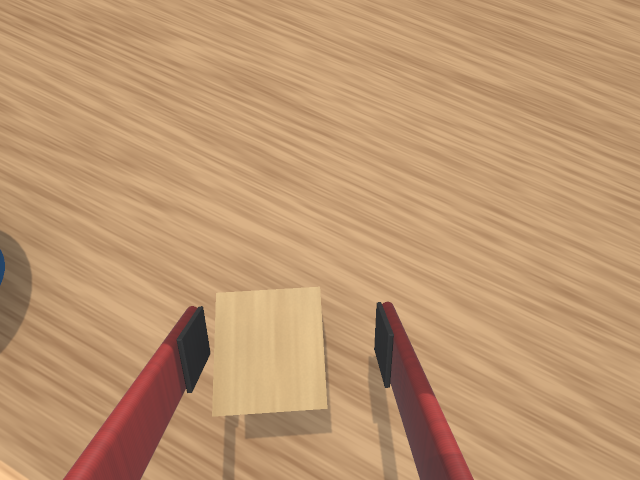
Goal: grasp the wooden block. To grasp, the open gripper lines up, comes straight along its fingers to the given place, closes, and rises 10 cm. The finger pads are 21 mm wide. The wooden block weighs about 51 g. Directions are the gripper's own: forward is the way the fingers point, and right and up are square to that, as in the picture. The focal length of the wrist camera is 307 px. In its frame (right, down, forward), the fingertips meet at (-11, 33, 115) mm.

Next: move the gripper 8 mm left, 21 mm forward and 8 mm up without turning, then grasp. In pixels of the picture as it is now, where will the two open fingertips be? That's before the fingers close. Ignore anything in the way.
(201, 285) and (347, 282)

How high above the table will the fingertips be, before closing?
36 mm

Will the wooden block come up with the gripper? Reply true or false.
true
